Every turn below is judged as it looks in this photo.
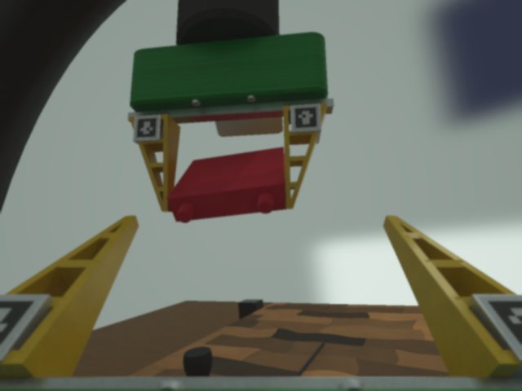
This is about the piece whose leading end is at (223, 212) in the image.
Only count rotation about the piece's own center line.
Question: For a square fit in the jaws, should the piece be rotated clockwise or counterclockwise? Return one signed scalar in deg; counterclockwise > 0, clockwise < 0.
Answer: -5
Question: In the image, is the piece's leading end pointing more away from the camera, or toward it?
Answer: toward
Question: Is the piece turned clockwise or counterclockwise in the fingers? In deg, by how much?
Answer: counterclockwise, 5 degrees
